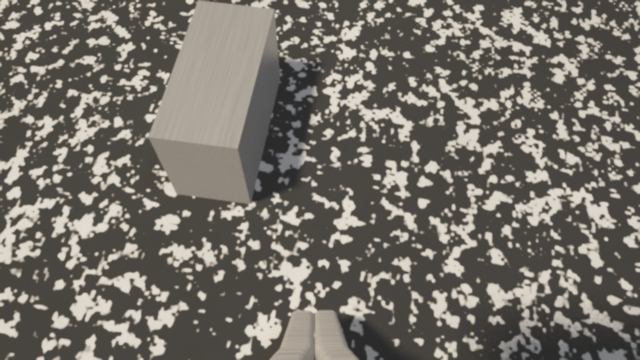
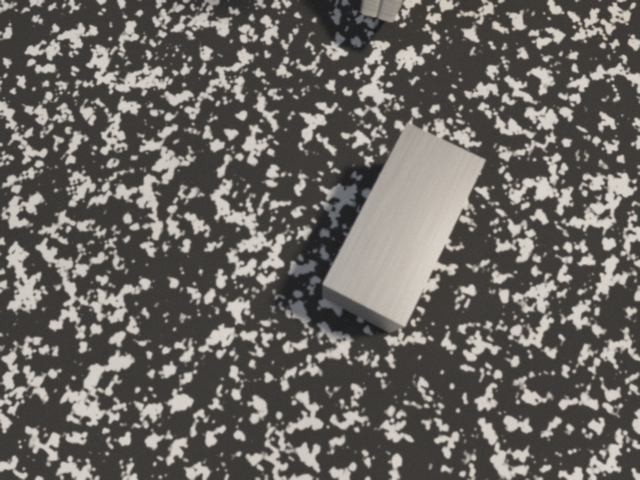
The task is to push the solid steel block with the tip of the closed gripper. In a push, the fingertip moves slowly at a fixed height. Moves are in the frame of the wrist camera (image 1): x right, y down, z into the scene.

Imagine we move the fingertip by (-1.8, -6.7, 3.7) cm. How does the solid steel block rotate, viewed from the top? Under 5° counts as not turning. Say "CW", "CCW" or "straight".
straight

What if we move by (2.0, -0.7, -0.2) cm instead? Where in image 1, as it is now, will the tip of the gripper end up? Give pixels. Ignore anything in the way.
(387, 319)

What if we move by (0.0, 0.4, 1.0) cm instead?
(314, 346)

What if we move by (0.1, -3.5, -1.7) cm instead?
(318, 224)

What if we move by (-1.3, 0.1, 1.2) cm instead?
(272, 333)

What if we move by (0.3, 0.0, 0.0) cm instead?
(324, 342)

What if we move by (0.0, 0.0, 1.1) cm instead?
(314, 331)
